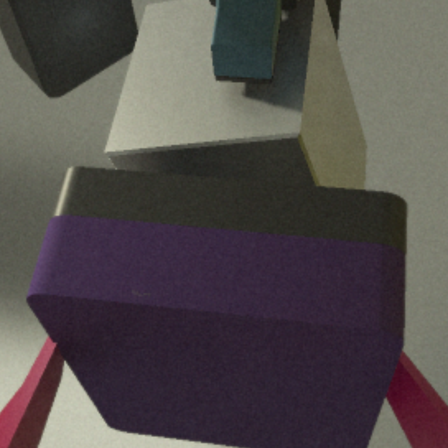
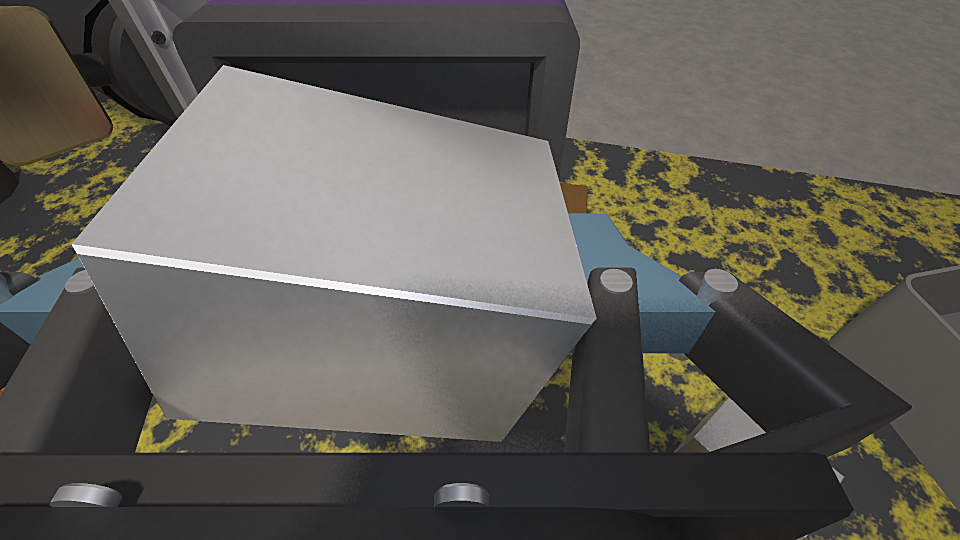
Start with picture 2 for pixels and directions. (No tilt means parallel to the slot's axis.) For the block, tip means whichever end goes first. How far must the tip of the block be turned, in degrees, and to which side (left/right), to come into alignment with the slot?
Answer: 2 degrees, right
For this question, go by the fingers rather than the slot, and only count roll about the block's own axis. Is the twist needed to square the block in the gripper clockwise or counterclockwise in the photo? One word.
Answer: counterclockwise
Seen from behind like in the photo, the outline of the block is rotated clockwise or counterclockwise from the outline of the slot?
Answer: clockwise
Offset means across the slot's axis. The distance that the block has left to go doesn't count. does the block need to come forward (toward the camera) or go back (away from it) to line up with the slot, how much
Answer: back, 0.7 mm
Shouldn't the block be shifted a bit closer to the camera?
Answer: No
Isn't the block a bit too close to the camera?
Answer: Yes
